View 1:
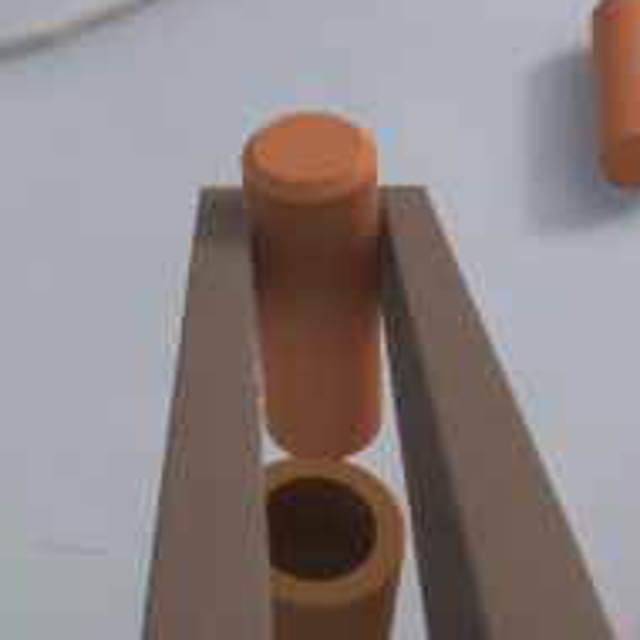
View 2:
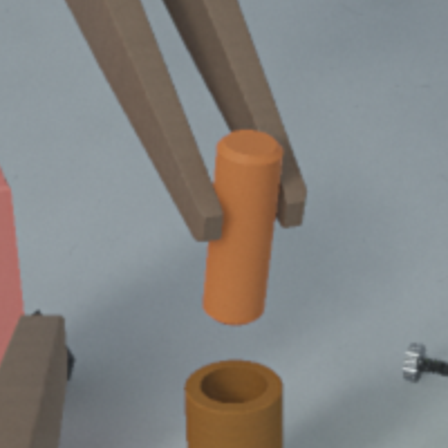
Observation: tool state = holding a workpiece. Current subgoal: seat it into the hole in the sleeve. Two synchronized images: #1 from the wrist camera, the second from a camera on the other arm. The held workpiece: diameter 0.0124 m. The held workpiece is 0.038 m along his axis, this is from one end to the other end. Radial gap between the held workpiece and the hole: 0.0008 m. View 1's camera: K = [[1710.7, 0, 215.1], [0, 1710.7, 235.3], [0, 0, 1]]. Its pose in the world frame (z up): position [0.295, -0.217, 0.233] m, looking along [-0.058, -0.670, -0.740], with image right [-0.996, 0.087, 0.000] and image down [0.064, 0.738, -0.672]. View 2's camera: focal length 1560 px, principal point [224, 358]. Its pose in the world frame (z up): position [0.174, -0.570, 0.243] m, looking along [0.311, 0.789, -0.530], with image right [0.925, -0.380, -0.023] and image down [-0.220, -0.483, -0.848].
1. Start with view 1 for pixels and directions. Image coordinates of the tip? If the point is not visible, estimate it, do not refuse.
[323, 424]

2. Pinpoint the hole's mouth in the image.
[315, 527]

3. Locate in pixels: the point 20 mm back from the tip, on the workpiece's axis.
[316, 287]

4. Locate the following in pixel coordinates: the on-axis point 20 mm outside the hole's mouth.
[323, 422]

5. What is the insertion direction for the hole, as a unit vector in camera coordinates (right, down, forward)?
[0.00, 0.67, 0.74]

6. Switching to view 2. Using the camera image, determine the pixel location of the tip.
[233, 311]

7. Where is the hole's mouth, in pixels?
[233, 384]

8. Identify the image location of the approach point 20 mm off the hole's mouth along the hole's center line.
[231, 300]

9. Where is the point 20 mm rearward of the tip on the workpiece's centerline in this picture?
[241, 225]

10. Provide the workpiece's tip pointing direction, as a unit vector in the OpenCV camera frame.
[-0.08, 0.81, 0.58]

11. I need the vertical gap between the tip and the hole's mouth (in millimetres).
18.1

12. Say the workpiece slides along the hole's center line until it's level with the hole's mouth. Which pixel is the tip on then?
[234, 387]

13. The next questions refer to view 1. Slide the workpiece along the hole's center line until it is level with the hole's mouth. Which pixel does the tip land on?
[316, 519]

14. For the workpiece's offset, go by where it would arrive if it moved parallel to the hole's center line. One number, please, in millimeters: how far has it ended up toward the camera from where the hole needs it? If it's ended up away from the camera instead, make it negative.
-1.2 mm

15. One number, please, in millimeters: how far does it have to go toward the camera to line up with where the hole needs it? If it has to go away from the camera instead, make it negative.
+1.2 mm

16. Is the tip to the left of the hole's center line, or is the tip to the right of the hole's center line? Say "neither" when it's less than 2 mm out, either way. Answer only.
neither

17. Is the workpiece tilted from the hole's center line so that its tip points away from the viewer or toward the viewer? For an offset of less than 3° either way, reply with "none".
toward

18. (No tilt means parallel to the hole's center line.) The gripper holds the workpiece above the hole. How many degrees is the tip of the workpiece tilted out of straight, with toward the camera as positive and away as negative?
+5°

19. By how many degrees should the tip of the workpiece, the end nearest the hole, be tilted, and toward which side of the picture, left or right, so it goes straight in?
5° to the left

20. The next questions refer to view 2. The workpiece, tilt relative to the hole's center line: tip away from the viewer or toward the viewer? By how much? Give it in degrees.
4° away

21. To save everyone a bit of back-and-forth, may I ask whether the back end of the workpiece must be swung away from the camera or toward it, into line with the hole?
Away

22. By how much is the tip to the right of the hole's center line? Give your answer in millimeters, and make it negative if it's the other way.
0.2
